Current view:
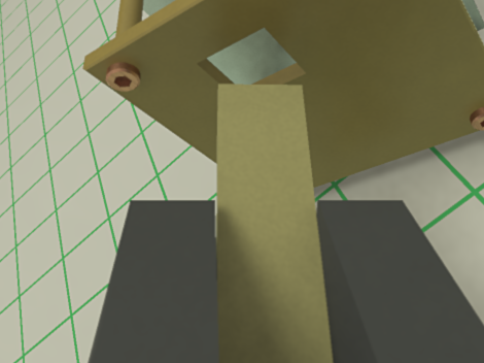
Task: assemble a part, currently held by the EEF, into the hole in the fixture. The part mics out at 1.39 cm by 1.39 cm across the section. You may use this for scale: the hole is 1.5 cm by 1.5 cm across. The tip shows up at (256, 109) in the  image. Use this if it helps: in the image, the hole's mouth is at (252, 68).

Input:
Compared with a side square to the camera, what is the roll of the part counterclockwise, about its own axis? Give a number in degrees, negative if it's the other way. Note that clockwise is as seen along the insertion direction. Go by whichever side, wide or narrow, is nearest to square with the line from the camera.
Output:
-6

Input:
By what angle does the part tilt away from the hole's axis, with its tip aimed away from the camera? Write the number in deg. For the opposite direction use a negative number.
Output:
-1

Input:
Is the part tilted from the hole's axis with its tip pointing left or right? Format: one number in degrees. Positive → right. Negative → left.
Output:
1

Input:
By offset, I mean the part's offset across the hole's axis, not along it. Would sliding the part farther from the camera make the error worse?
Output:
No

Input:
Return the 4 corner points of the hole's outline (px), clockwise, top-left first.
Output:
(196, 63), (264, 27), (306, 73), (241, 103)

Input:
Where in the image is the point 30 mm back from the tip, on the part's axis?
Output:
(264, 276)

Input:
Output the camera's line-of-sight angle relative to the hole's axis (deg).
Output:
48°

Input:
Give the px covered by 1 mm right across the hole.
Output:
5.3

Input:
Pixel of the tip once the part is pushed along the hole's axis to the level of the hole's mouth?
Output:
(253, 64)

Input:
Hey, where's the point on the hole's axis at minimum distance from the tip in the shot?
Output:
(255, 113)

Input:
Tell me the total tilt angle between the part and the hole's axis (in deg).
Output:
2°
